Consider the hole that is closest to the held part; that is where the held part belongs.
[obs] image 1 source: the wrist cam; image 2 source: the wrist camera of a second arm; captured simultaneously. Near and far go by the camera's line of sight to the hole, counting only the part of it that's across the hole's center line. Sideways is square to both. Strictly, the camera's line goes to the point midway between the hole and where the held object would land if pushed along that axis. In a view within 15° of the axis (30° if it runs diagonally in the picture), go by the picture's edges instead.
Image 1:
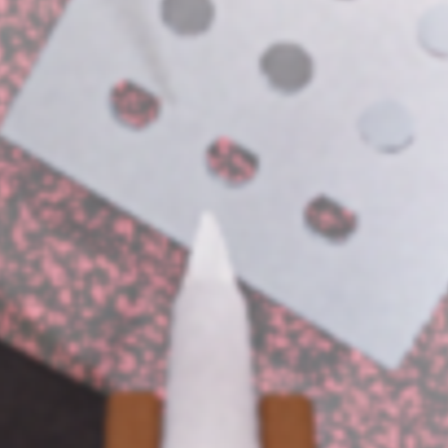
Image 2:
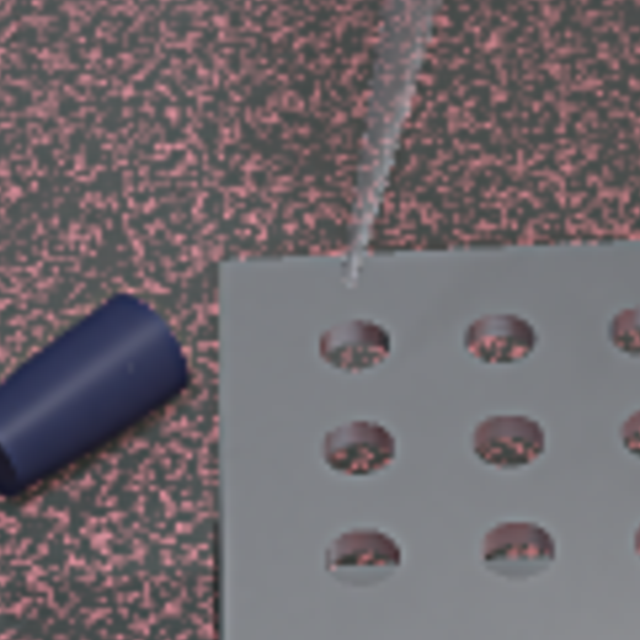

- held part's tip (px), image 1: (208, 217)
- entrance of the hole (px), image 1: (231, 161)
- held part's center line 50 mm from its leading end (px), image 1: (209, 323)
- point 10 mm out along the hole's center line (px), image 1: (219, 187)
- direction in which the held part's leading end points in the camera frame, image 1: [0.08, 0.00, 1.00]
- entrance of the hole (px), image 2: (358, 448)
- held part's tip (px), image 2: (348, 281)
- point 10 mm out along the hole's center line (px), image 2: (353, 368)
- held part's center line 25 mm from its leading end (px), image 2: (399, 57)
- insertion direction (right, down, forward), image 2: [0.02, 0.63, 0.78]
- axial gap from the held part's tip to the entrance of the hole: 20.5 mm
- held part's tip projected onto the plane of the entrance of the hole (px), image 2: (360, 450)
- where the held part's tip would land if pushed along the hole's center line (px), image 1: (234, 161)

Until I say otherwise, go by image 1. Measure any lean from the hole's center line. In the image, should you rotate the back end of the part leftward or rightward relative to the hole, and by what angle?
Leftward, 4°

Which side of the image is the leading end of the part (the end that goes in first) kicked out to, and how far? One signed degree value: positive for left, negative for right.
4°

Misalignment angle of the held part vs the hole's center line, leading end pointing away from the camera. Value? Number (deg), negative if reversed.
12

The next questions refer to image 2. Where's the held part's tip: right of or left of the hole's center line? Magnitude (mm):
right, 0.1 mm

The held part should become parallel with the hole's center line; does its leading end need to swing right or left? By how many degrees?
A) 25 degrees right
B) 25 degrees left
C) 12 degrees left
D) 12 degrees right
D

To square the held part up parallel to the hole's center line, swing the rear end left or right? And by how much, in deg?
left, 12 degrees
